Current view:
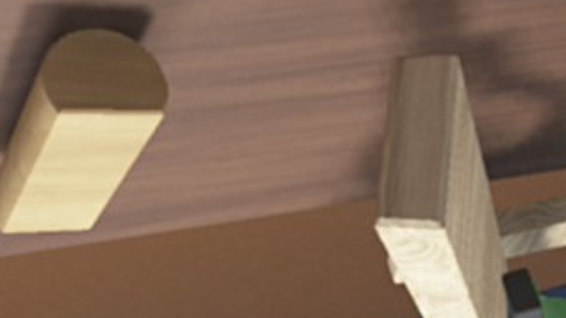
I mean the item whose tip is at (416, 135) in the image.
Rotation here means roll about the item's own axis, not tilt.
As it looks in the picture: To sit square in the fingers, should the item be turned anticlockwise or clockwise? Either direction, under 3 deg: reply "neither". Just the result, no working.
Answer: Anticlockwise
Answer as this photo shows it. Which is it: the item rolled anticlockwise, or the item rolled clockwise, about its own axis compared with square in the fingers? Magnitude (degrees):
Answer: Clockwise, 22 deg
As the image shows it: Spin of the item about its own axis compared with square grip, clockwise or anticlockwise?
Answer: Clockwise
